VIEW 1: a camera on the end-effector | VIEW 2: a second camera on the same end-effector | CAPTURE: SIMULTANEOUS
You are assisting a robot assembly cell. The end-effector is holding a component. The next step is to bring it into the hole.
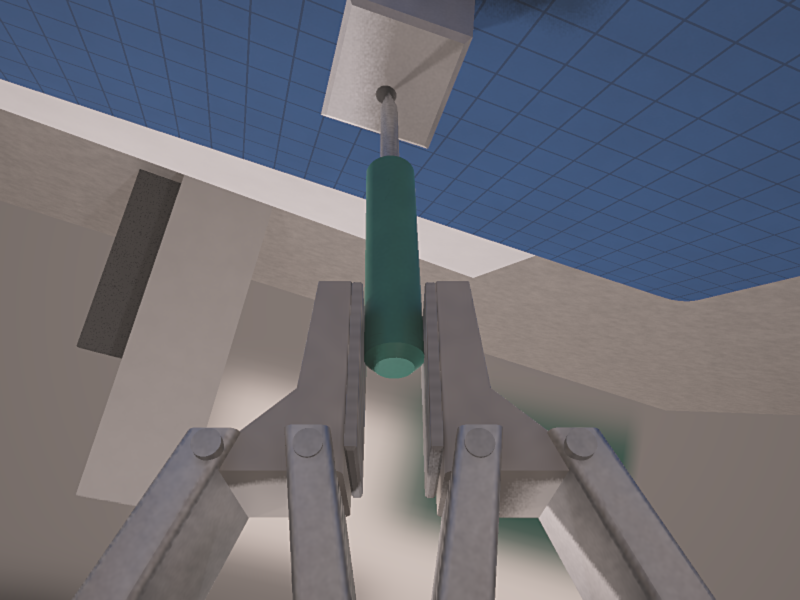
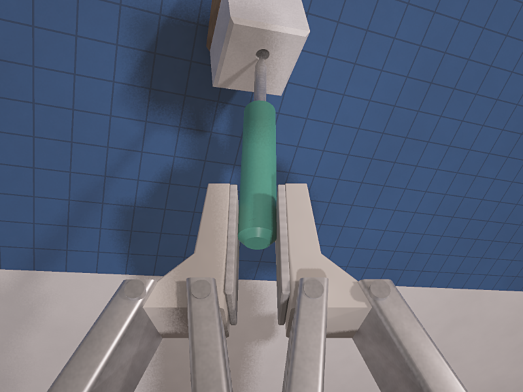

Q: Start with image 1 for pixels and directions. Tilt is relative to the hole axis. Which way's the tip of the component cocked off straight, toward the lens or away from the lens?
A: Toward
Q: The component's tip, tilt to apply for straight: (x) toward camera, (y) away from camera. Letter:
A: y
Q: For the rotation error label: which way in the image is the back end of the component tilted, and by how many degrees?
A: Right, 8°
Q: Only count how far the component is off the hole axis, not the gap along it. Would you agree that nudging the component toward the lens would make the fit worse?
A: Yes
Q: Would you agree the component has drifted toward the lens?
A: Yes
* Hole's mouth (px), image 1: (386, 95)
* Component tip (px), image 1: (388, 93)
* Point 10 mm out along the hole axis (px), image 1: (381, 115)
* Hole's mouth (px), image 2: (262, 54)
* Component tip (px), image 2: (260, 56)
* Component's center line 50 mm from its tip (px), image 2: (259, 148)
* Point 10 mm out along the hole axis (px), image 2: (265, 71)
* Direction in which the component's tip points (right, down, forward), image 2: [0.02, -0.83, 0.56]
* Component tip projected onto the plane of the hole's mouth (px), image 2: (260, 56)
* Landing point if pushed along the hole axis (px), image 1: (388, 93)
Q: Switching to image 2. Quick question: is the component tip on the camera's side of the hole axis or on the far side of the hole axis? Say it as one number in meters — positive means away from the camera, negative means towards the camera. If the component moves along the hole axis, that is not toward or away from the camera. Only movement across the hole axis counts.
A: 0.0005
